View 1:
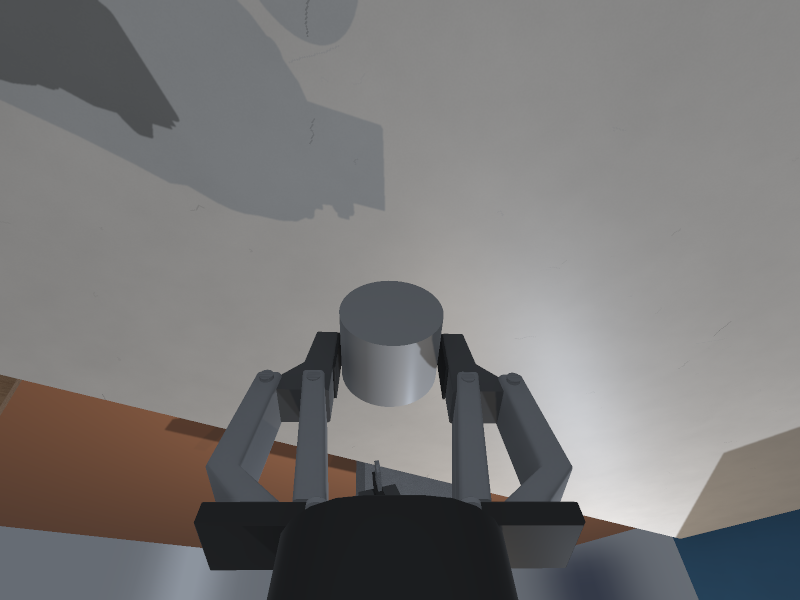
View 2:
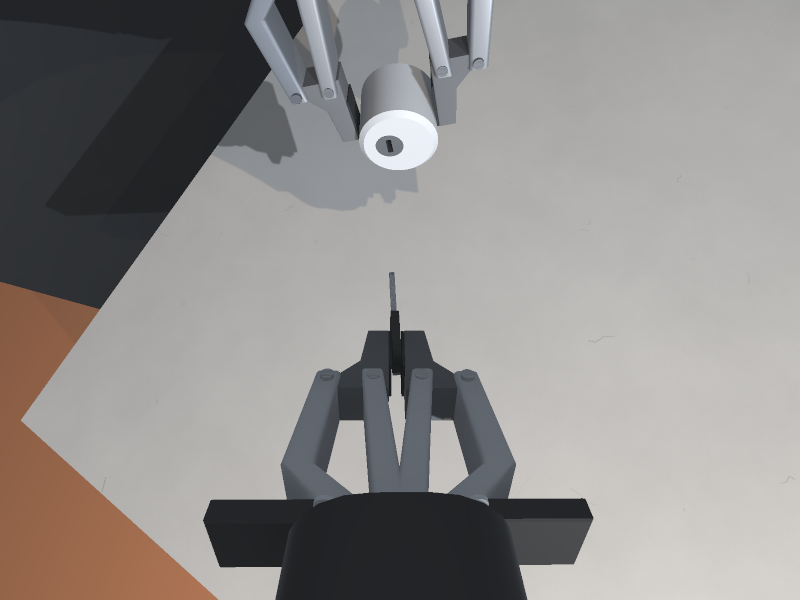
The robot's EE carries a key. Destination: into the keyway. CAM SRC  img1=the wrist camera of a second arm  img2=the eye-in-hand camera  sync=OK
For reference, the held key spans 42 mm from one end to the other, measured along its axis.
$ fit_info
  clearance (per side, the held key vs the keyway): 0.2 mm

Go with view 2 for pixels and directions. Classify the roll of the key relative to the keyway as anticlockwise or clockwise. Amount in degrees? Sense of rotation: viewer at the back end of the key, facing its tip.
Clockwise, 10.3°

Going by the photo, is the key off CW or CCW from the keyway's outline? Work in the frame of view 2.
It's off 10.3° CW.

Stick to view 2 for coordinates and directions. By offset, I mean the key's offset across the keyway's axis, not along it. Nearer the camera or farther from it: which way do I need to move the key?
Nearer the camera.

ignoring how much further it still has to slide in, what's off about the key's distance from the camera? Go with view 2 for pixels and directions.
it's too far

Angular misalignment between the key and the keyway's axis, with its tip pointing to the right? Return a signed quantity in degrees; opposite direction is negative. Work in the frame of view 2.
-2.9

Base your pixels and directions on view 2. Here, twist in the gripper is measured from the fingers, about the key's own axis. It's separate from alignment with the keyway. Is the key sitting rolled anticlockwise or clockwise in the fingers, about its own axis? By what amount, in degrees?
0.0°

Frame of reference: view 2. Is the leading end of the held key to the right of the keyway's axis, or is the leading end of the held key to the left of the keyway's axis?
Right

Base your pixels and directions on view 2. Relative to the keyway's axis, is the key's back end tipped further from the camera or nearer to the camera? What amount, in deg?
Nearer, 1.8°

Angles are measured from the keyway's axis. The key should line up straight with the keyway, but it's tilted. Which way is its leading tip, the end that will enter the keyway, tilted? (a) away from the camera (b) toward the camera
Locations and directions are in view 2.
a

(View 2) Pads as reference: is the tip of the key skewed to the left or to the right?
Left
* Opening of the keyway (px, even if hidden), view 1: (378, 374)
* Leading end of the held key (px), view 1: (377, 462)
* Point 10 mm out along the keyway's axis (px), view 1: (377, 391)
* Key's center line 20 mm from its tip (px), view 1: (378, 484)
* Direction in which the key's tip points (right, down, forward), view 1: [-0.01, -0.81, -0.59]
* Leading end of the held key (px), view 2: (391, 273)
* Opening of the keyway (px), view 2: (389, 146)
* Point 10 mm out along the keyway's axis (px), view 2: (389, 162)
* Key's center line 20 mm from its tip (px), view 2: (394, 316)
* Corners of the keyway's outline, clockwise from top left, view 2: (385, 140), (390, 139), (393, 151), (388, 152)
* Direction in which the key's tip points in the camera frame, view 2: [-0.06, -0.89, 0.46]
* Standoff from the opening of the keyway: 6.80 cm
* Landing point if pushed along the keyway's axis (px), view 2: (392, 151)
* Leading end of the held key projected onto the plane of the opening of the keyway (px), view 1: (379, 368)
